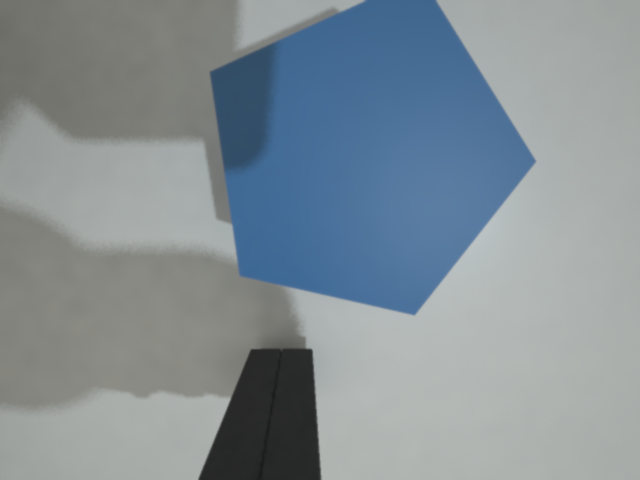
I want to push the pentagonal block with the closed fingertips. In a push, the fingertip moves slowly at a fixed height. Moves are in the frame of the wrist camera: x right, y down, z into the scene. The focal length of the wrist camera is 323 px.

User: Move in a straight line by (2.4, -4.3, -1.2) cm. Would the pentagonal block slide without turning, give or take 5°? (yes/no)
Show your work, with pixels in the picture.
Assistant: The push goes from (282, 381) to (370, 238).
In the picture, it goes mostly up.
The center of mass is at (354, 167). Projected to the push's height, it's at (350, 165).
The push's line passes right of the center of mass.
Pushing up, right of the center of mass, turns it counterclockwise.
Answer: no
